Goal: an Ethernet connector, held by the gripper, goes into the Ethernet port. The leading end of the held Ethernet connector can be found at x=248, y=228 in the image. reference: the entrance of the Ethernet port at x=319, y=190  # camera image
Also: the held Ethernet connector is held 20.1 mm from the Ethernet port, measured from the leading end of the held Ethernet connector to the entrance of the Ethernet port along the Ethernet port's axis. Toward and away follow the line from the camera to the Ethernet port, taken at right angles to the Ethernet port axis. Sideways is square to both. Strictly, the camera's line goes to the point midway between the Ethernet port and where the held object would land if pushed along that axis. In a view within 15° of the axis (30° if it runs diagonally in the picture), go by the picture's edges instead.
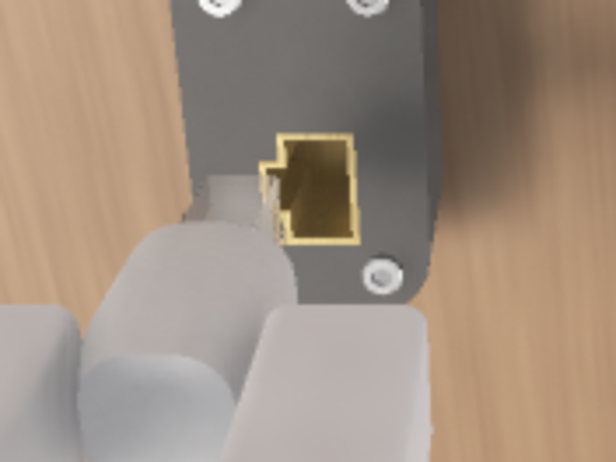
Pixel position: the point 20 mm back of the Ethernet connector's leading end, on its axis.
x=203, y=329
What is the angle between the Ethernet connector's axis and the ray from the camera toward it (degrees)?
28 degrees
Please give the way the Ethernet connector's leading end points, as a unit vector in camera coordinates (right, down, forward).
[0.00, -0.42, 0.91]
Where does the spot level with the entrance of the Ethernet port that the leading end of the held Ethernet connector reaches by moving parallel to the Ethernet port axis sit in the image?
x=282, y=150
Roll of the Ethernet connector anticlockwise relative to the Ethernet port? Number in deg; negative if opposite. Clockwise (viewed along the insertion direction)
0
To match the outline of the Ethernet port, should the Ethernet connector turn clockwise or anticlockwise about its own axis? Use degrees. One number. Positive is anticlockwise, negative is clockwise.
0
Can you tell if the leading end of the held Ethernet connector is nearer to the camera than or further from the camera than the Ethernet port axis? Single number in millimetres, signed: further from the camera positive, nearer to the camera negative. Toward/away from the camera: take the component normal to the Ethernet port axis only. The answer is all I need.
-3
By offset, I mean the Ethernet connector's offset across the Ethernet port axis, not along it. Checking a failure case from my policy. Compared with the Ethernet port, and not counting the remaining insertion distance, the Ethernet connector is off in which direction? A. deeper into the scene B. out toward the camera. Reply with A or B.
B
